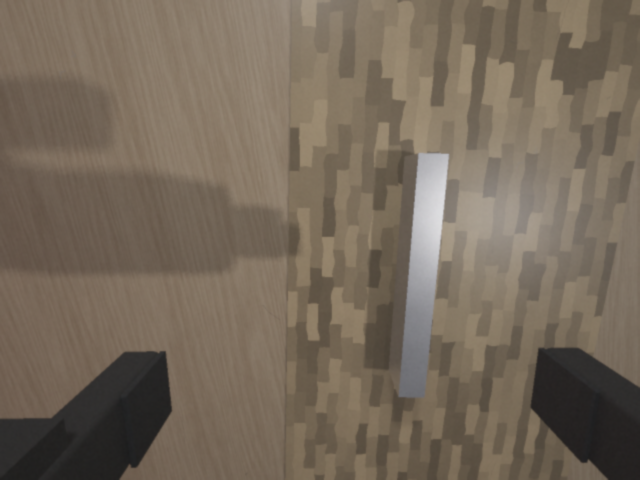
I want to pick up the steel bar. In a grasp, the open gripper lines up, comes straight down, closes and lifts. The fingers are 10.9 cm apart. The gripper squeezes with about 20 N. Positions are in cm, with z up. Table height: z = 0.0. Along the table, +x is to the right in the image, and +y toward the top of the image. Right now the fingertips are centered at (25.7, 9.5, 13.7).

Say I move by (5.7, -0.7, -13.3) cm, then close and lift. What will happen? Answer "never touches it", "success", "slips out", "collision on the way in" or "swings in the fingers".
success

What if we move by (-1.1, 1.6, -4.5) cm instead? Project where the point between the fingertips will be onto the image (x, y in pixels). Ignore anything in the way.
(316, 279)

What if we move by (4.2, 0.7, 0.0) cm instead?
(494, 358)

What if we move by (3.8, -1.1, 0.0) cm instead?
(476, 409)
